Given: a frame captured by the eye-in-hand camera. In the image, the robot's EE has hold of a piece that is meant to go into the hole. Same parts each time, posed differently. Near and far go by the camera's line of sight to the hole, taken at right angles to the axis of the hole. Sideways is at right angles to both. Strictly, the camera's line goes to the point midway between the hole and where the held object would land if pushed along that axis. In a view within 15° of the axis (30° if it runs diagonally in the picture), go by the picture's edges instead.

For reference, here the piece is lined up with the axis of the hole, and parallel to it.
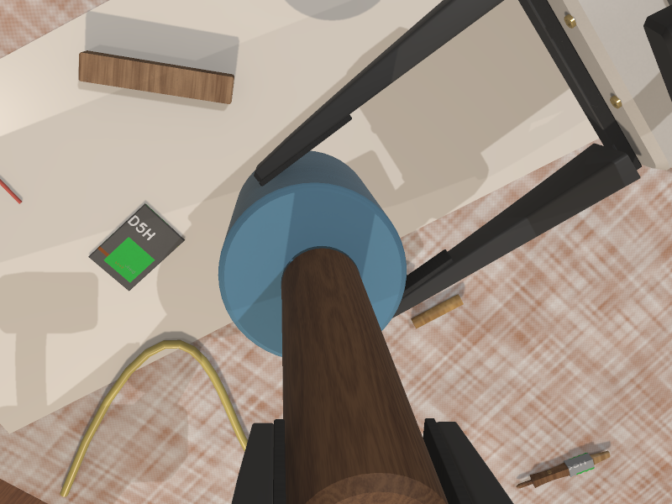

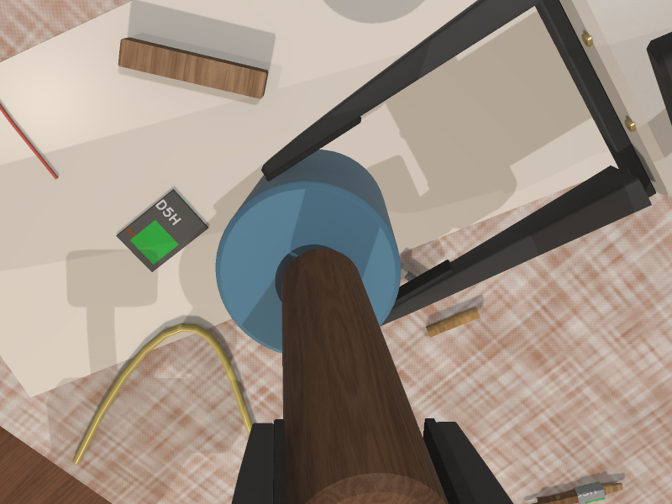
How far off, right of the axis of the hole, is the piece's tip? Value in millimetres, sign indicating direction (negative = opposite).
2.6
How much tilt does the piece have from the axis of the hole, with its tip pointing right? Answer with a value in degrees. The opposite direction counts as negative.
-6
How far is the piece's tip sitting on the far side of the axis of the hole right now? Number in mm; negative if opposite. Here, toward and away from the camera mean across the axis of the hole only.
-0.7
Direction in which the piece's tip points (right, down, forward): [-0.09, -0.29, 0.95]

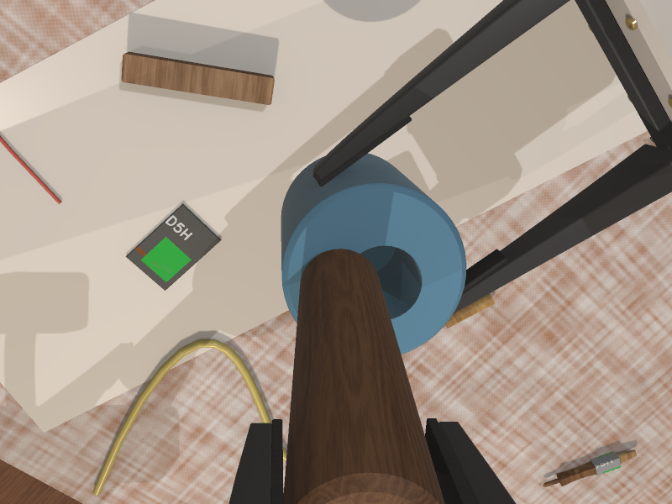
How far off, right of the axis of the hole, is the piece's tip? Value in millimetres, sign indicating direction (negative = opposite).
-14.9
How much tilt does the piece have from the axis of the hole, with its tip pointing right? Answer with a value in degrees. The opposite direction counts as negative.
3
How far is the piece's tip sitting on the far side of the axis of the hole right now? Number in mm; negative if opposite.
-5.8
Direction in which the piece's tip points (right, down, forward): [-0.03, -0.28, 0.96]

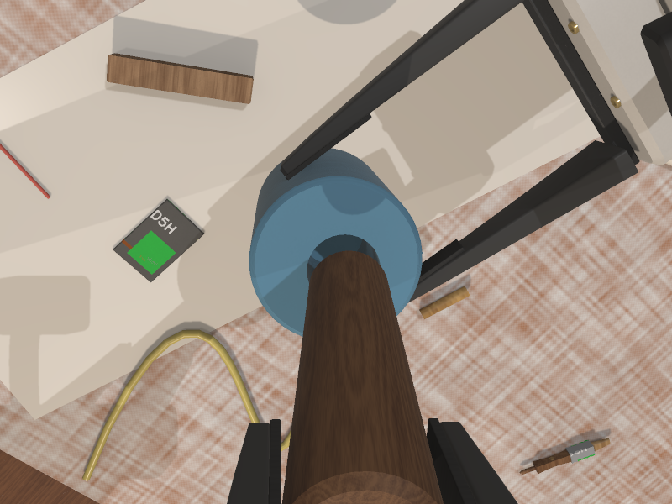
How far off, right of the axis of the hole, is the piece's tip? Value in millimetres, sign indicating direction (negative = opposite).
-0.2
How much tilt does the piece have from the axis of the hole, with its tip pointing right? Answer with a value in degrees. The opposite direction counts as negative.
5
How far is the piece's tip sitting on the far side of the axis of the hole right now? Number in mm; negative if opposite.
0.0
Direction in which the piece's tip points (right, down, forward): [0.00, -0.28, 0.96]

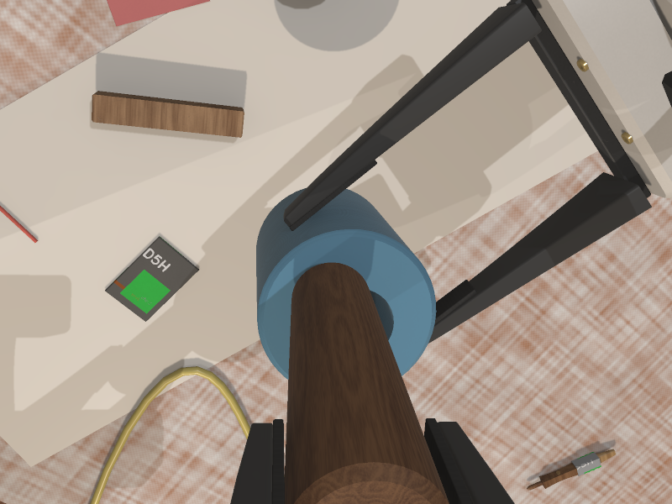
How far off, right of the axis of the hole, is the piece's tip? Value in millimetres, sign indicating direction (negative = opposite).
-5.5
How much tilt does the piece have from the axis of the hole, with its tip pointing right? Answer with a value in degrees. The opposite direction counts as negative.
3
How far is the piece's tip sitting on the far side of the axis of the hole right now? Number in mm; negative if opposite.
-14.8
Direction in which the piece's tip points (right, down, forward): [-0.06, -0.23, 0.97]

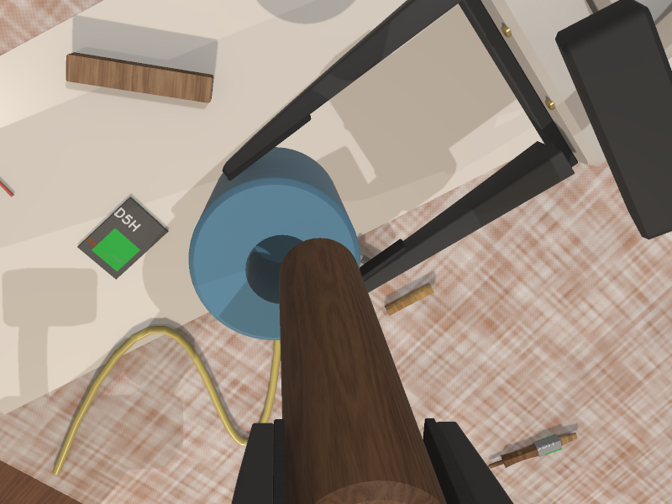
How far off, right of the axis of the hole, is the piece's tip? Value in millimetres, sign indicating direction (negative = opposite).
13.5
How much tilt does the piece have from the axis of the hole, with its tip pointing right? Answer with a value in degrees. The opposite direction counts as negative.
0
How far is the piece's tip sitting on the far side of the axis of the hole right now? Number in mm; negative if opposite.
-5.5
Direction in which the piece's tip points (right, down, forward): [-0.09, -0.32, 0.94]

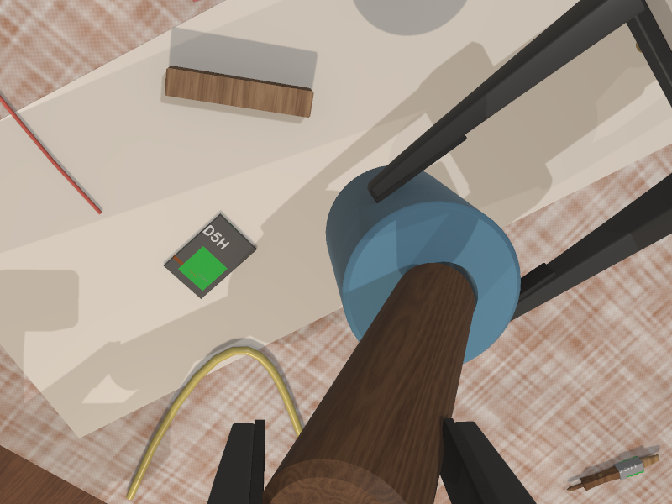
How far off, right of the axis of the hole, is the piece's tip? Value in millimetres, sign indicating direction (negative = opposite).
-4.8
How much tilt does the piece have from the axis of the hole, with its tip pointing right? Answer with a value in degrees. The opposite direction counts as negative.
21
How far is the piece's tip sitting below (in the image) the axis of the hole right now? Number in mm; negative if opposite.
-3.4
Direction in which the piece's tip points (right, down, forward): [0.27, -0.23, 0.93]
